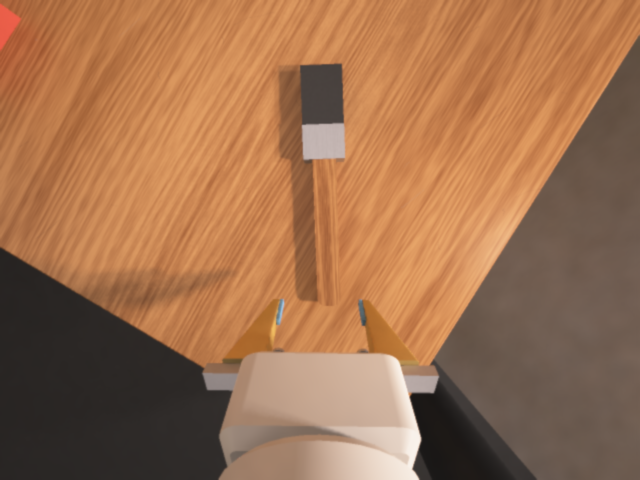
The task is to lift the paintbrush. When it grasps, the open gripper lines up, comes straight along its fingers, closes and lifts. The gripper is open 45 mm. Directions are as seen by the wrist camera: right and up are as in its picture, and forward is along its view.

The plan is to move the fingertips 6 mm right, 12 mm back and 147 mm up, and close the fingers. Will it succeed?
No.

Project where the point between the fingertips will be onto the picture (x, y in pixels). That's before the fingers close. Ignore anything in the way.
(331, 44)

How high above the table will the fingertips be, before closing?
67 mm

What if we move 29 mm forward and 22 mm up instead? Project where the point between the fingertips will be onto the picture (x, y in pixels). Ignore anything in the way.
(320, 261)

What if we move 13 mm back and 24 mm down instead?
(321, 348)
